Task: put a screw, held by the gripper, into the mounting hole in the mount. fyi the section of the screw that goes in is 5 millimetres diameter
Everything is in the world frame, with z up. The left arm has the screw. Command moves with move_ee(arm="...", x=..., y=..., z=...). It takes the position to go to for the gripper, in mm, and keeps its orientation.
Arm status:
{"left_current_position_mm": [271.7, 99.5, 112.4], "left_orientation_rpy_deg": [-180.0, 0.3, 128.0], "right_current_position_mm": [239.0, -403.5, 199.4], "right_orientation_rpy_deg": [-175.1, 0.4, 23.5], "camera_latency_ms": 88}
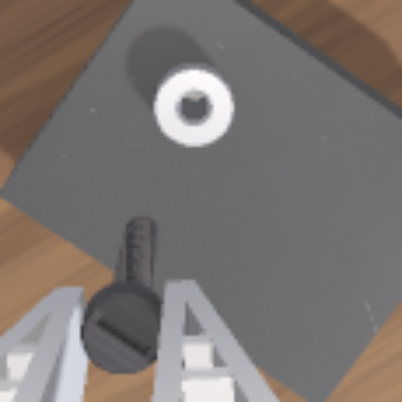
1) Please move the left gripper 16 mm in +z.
move_ee(arm="left", x=271.7, y=99.5, z=128.4)
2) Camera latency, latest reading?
88 ms
